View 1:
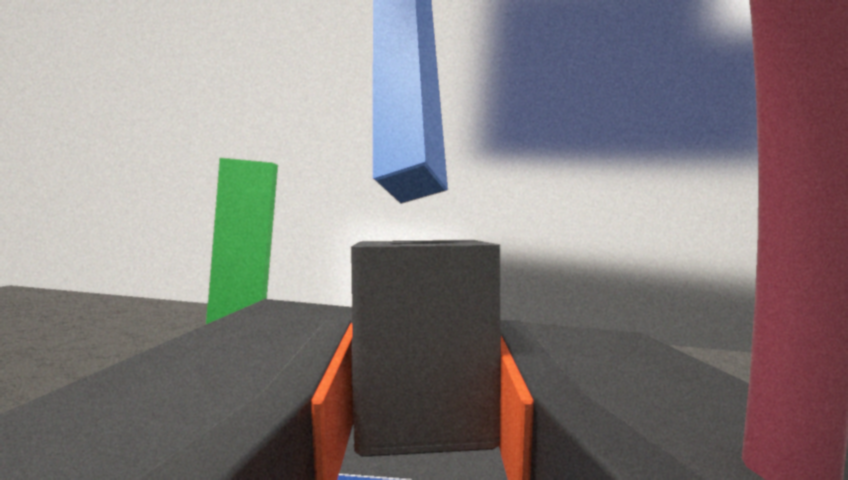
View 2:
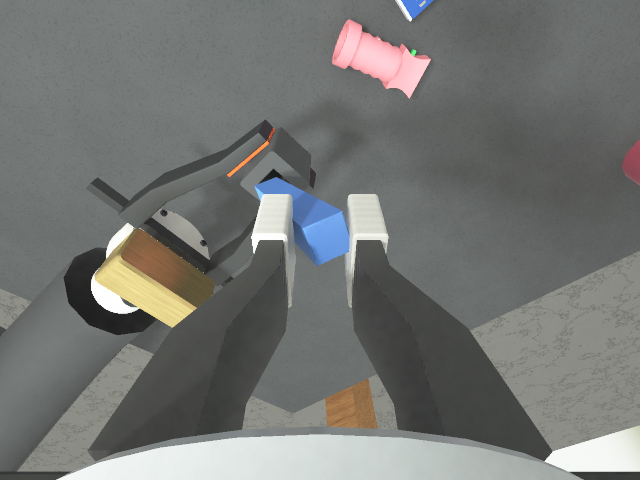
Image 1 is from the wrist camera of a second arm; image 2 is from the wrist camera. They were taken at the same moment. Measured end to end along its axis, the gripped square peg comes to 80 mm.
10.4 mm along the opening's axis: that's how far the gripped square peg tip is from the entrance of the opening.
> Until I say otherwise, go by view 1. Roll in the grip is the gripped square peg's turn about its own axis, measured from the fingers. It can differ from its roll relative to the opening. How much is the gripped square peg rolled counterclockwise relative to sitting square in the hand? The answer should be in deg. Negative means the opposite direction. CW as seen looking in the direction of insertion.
19
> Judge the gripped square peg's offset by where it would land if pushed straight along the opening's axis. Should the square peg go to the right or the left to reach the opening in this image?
The right
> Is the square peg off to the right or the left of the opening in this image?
The left
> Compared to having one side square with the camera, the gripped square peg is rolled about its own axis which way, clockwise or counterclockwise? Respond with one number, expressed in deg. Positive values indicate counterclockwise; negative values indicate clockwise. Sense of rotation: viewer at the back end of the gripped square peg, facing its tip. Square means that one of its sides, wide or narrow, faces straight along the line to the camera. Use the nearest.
-25
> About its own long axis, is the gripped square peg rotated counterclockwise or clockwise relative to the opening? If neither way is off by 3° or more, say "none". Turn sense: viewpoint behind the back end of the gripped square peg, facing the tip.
Clockwise
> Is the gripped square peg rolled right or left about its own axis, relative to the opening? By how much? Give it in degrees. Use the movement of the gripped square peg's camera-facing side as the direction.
29° left
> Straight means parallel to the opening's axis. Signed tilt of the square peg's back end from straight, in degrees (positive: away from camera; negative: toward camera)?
+27°
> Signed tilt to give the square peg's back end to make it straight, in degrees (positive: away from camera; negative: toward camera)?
-27°
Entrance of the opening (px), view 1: (421, 242)
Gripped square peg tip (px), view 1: (411, 186)
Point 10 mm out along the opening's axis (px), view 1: (420, 188)
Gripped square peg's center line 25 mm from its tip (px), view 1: (407, 85)
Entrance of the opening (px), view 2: (274, 184)
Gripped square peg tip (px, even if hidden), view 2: (269, 192)
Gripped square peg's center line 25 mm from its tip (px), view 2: (281, 201)
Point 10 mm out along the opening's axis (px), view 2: (272, 194)
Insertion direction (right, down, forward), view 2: [0.01, -0.59, 0.81]
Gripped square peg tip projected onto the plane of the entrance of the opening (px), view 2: (272, 181)
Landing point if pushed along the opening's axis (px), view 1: (412, 242)
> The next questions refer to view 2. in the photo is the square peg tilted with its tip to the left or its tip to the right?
left
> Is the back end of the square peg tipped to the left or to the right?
right
